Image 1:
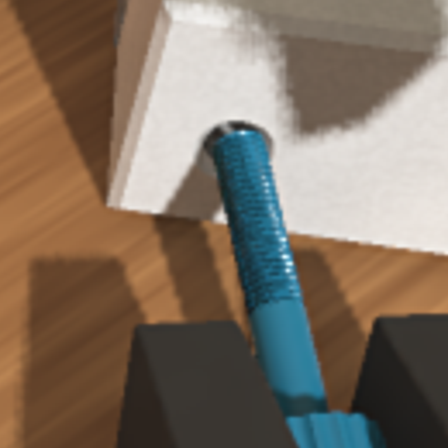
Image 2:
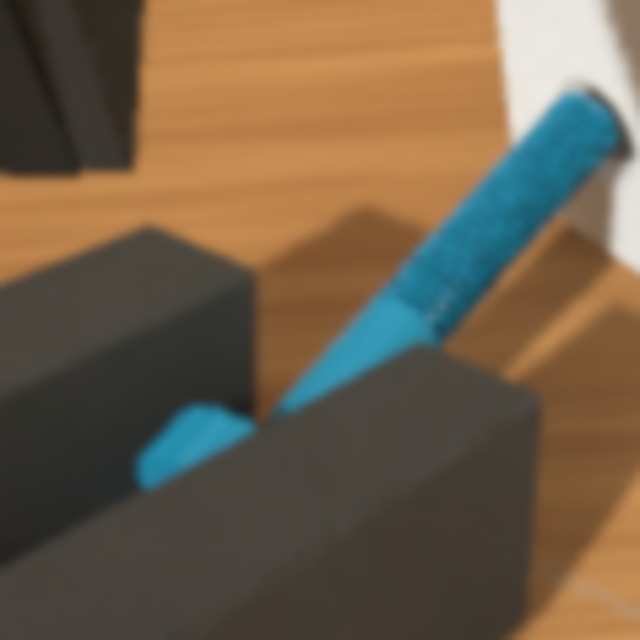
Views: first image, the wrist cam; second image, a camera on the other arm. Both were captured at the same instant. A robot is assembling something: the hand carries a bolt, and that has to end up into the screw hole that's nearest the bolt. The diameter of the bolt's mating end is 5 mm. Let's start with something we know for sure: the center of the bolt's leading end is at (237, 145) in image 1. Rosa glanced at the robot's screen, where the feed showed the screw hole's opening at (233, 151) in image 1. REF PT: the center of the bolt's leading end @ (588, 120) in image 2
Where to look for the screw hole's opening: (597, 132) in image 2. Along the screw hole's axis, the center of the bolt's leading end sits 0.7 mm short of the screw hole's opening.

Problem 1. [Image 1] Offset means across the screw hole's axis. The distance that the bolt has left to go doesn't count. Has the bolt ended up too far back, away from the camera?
No
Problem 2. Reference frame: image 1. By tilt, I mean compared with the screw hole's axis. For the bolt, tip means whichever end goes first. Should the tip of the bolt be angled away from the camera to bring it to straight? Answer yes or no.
yes
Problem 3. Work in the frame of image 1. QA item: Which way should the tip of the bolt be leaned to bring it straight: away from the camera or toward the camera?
The tip should be leaned 12° away from the camera.
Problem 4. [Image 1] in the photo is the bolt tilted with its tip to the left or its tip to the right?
left
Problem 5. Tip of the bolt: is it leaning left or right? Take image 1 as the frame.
Left.
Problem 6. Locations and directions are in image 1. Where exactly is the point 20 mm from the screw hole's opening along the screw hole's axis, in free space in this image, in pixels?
(233, 306)
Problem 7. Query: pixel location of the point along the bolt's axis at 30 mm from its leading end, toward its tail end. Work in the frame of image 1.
(302, 427)
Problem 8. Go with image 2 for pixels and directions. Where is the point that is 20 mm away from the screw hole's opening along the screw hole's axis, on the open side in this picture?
(342, 283)
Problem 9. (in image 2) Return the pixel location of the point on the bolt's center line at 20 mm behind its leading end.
(393, 340)
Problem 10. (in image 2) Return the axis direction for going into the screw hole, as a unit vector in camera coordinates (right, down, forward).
[0.74, -0.50, 0.46]
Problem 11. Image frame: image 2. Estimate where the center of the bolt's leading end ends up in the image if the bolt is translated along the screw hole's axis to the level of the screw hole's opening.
(596, 115)
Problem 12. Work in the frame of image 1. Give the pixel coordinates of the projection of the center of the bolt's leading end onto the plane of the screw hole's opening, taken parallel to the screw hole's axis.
(237, 140)
